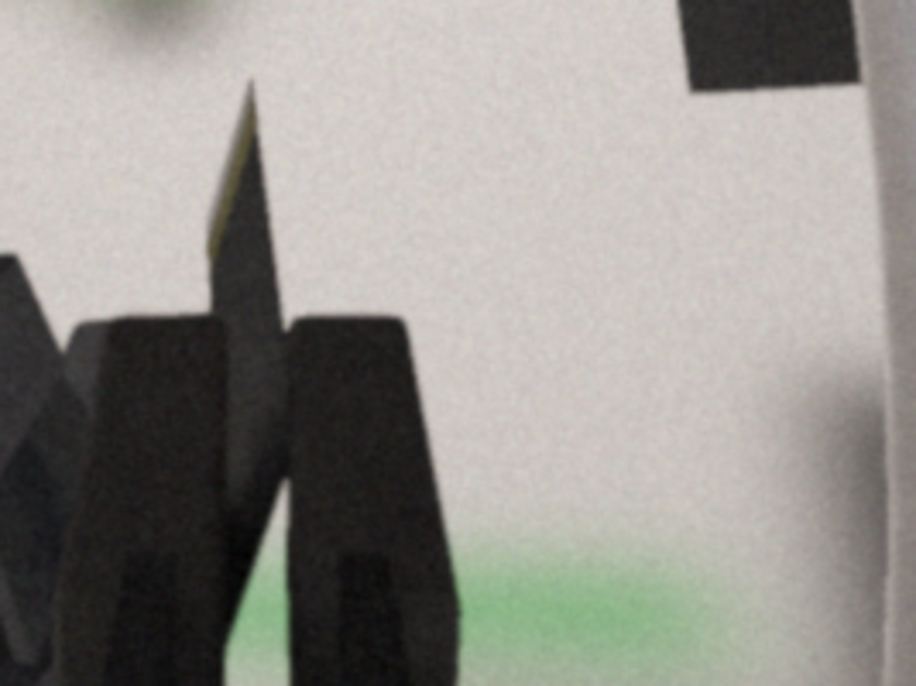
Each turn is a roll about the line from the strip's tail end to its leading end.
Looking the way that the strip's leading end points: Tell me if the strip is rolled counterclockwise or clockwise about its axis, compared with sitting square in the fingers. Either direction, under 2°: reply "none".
clockwise
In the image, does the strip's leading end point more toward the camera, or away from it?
away
